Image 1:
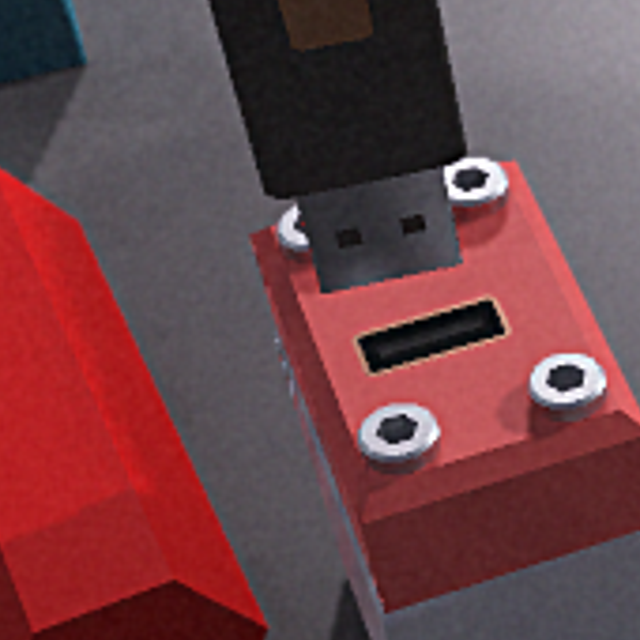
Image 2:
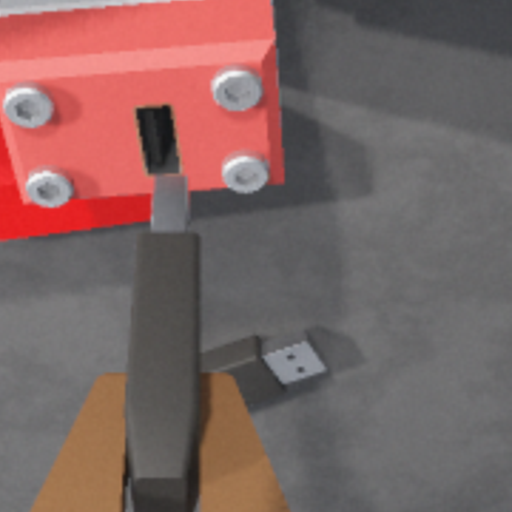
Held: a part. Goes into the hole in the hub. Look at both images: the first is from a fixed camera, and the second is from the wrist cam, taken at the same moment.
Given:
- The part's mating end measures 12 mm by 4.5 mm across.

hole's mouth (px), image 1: (431, 335)
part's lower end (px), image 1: (389, 264)
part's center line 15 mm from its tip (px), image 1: (355, 125)
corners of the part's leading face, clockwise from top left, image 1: (313, 262), (454, 232), (464, 266), (321, 297)
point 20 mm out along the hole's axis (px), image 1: (391, 163)
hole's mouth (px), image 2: (158, 141)
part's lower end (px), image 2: (171, 207)
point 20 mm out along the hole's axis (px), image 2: (153, 244)
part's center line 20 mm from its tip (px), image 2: (167, 328)
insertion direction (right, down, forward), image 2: [0.00, -0.57, 0.82]
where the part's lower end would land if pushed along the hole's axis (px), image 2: (173, 152)
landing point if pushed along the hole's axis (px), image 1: (411, 357)
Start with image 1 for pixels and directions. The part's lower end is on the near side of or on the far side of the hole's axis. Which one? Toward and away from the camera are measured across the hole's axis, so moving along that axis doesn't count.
near side
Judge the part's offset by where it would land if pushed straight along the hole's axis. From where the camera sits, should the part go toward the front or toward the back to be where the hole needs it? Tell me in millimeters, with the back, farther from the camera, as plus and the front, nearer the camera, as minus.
+2.1 mm
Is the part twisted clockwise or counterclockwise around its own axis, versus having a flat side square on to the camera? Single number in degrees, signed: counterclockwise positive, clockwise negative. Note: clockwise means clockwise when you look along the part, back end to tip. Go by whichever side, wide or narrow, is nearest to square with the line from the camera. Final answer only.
+1
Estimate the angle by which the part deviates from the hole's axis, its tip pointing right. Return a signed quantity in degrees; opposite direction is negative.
0
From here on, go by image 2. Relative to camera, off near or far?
Far
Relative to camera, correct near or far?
Near
